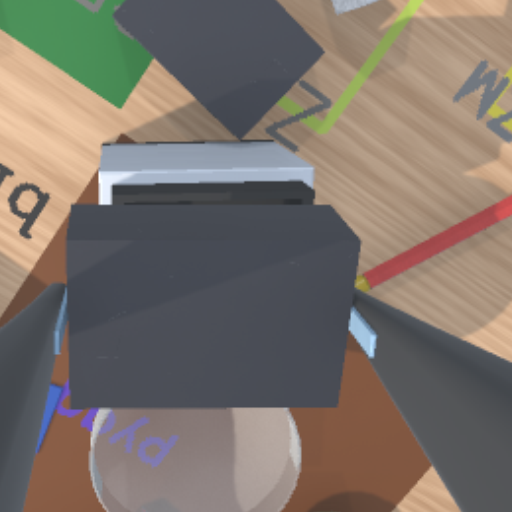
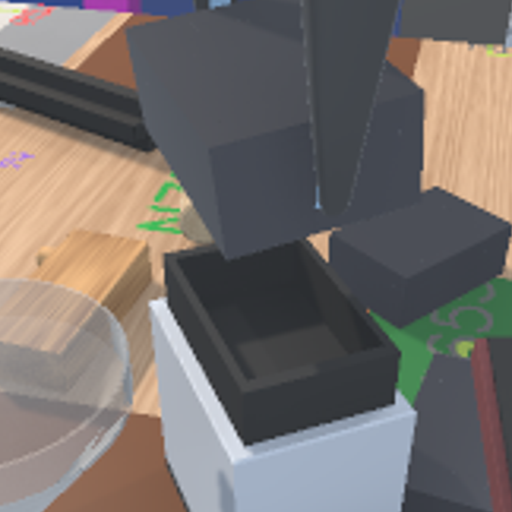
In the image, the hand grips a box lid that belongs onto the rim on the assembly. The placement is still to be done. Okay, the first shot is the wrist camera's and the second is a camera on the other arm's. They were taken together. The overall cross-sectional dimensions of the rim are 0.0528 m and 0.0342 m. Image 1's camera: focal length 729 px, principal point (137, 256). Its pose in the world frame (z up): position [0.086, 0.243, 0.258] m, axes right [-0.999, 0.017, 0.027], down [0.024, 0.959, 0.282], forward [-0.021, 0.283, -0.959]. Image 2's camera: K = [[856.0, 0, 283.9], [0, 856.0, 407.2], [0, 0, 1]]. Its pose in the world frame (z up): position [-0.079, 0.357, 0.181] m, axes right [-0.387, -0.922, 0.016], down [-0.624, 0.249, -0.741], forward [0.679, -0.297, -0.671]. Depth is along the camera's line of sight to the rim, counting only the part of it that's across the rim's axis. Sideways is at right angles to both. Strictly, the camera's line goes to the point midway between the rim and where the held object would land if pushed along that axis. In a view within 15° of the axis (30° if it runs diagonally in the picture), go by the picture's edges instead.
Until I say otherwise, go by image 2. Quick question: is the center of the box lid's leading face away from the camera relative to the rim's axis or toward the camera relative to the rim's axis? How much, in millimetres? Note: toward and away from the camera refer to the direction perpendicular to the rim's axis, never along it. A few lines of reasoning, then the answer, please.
Image 2: leading end at (271, 162), rim at (273, 299)
Image 1: leading end at (197, 283), rim at (212, 256)
Let g be the gap along the axis, d the offset away from image 2's camera, and s the offset to the right in image 2
s ≈ -0.8 mm
In image 2 it looks 27.3 mm out along the axis: 0.82 g + 0.57 d = 27.3
In image 1 it looks 4.3 mm out along the axis: 0.31 g - 0.68 d - 0.66 s = 4.3
Solving: g = 28.2 mm, d = 7.3 mm
Final answer: Away, 7.3 mm
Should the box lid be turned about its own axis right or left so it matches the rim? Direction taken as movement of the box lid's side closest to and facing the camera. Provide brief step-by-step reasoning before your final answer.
Across its leading end, its midline runs from (181, 187) to (356, 139)
Matched to the rim, that would run from (182, 188) to (355, 138)
So it's rolled about 2° left
Final answer: Right
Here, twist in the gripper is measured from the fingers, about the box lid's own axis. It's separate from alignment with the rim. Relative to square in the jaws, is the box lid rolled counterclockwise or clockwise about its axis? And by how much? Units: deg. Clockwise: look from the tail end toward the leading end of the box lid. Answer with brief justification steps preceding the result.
Across its leading end, its midline runs from (181, 187) to (356, 139)
Square in the fingers, that would run from (181, 187) to (356, 139)
So it's rolled about 0°
Final answer: 0 degrees
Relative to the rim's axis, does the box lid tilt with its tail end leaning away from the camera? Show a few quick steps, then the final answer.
If it were straight, the box lid would be seen about 64° from end-on
It's seen about 61° from end-on
Its tail end leans 64 - 61 = 3° toward the camera, so its leading end points away from the camera
Final answer: No
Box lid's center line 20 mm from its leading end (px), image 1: (208, 325)
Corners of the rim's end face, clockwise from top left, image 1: (111, 195), (315, 190), (308, 314), (114, 319)
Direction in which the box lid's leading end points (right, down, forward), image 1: [-0.03, -0.39, 0.92]
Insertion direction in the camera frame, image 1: [-0.03, -0.28, 0.96]
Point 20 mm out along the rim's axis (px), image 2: (274, 217)
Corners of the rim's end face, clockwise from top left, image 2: (162, 253), (297, 226), (401, 352), (242, 393)
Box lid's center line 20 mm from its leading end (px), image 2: (260, 64)
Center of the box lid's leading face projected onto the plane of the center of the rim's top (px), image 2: (270, 280)
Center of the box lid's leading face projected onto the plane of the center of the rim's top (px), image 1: (186, 249)
